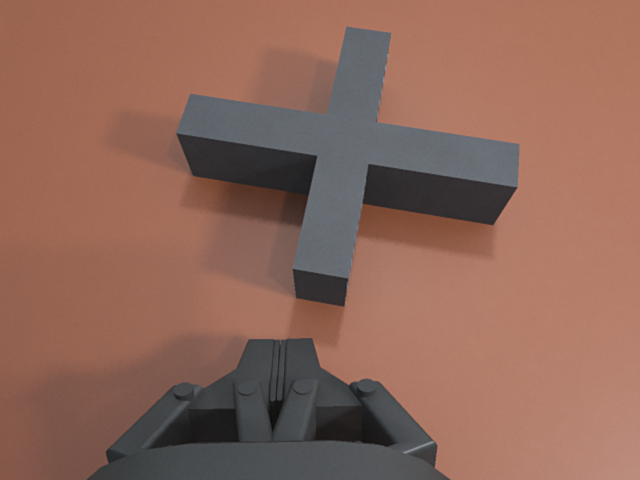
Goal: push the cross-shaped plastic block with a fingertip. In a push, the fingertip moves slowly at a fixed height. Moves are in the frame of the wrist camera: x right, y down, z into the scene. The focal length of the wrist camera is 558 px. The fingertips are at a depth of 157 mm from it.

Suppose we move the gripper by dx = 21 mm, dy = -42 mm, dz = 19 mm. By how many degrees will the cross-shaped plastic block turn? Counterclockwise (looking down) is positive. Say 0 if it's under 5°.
14
